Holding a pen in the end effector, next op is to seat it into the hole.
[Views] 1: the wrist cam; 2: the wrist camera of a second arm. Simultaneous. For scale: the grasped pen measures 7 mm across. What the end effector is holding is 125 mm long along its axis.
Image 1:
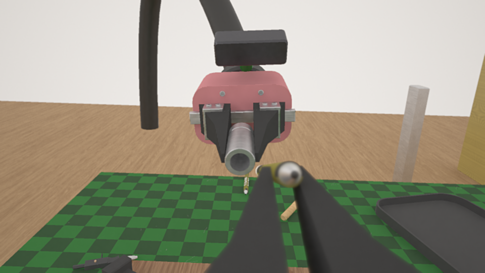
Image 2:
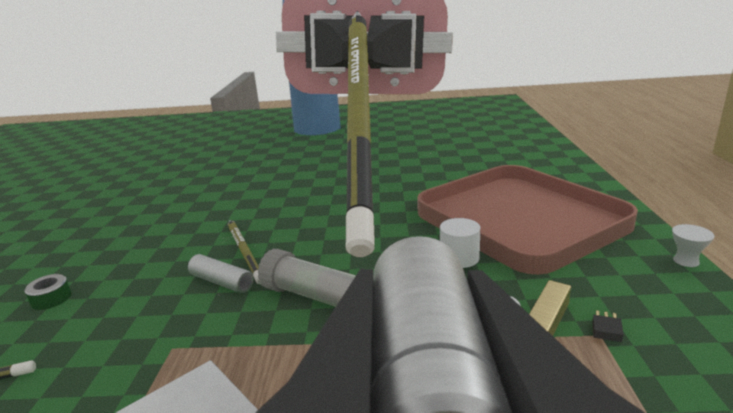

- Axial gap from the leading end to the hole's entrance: 12.9 mm
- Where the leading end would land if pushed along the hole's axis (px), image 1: [260, 161]
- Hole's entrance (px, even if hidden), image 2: [417, 276]
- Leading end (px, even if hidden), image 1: [261, 171]
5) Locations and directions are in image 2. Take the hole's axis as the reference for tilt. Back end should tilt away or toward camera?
away
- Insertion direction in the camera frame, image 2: [-0.02, 0.34, -0.94]
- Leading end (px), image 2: [360, 250]
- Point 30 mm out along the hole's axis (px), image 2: [410, 225]
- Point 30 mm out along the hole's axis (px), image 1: [238, 186]
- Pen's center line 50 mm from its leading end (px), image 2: [358, 124]
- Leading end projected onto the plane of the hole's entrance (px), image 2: [358, 275]
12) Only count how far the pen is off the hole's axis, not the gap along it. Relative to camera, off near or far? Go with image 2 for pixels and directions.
Near
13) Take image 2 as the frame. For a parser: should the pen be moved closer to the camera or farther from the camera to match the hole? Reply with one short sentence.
It should be moved farther from the camera.
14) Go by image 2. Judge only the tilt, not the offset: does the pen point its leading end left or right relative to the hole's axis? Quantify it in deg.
Right, 1°
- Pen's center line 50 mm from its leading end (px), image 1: [268, 171]
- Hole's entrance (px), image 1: [239, 162]
